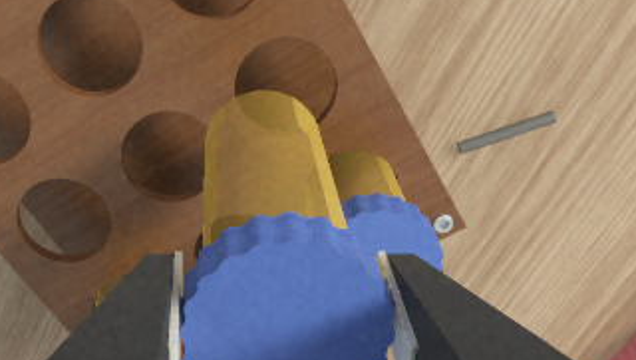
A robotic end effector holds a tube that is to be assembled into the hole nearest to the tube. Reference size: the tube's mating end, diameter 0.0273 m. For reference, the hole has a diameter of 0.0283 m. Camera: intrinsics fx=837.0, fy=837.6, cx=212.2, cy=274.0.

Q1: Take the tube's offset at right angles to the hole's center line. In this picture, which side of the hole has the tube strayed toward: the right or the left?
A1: It has strayed toward the left.
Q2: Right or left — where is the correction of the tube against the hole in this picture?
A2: Right
